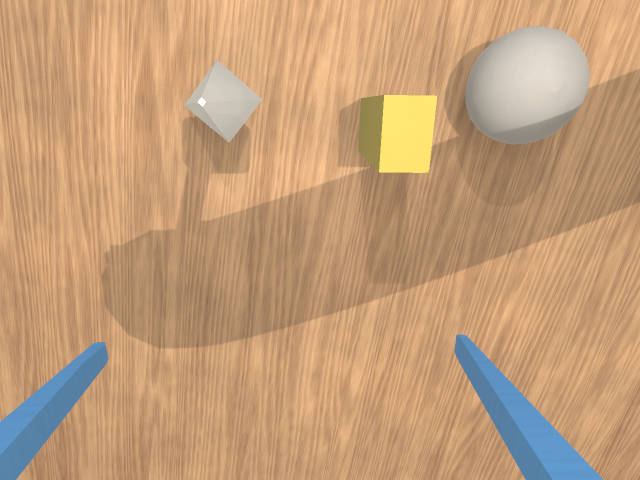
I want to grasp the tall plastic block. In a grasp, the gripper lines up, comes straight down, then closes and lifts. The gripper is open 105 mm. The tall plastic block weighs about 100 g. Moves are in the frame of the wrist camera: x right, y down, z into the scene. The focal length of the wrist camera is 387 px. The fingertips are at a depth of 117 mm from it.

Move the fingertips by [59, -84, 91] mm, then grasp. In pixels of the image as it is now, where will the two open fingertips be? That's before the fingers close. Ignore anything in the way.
[310, 144] and [504, 142]

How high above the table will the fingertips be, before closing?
103 mm

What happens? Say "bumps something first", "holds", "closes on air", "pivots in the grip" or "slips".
closes on air

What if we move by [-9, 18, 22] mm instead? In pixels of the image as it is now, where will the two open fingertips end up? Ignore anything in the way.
[114, 382] and [408, 375]

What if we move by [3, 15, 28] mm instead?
[155, 369] and [436, 363]

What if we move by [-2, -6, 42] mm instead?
[158, 307] and [414, 302]
